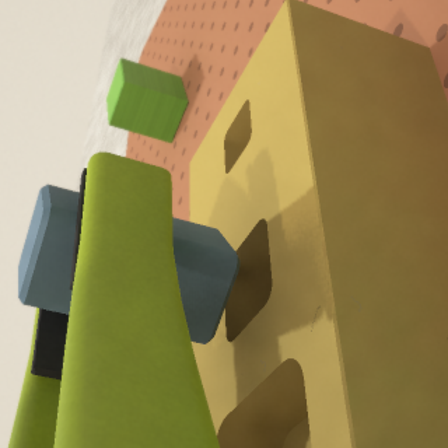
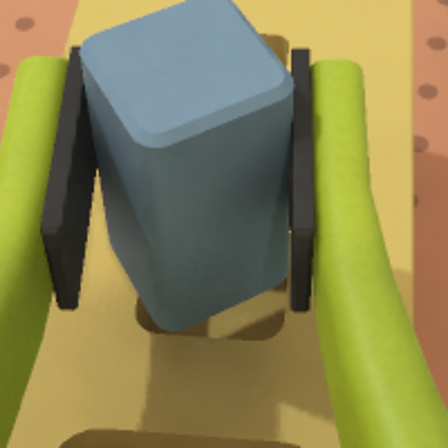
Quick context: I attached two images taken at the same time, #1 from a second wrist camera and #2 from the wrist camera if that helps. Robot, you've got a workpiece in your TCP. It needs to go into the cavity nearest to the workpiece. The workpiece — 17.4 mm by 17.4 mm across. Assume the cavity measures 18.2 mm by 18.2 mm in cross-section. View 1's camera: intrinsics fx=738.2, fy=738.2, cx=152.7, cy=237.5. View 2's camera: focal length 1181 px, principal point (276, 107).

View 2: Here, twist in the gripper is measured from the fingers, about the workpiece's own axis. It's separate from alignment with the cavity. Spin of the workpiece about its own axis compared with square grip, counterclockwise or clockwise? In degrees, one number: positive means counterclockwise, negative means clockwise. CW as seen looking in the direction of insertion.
+30

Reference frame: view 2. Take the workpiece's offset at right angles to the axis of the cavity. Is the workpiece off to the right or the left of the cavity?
It's off to the left.

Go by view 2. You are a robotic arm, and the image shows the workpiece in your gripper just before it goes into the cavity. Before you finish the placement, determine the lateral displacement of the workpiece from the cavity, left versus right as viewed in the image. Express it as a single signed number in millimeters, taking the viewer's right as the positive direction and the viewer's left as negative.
-2.0 mm

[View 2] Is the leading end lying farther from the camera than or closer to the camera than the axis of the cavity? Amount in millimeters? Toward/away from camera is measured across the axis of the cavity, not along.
closer, 1.2 mm

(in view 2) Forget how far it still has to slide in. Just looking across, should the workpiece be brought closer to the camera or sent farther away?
farther away

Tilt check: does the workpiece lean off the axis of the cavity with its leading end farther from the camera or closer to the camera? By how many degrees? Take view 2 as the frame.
0°

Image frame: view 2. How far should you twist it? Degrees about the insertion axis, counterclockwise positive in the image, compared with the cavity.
-34

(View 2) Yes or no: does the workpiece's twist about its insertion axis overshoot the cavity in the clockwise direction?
No
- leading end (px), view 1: (215, 285)
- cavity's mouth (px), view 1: (246, 280)
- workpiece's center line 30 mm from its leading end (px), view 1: (52, 246)
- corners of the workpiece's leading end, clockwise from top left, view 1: (218, 232), (242, 262), (211, 343), (192, 306)
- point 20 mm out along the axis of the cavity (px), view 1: (141, 254)
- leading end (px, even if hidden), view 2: (198, 258)
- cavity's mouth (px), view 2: (215, 274)
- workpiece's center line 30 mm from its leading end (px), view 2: (186, 86)
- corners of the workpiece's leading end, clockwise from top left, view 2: (113, 237), (225, 190), (285, 279), (168, 333)
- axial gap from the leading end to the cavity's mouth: 5.3 mm
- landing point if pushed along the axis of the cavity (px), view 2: (199, 283)
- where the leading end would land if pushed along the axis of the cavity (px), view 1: (242, 292)

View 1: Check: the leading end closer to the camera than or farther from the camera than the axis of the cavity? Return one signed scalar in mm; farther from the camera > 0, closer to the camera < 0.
+0.4
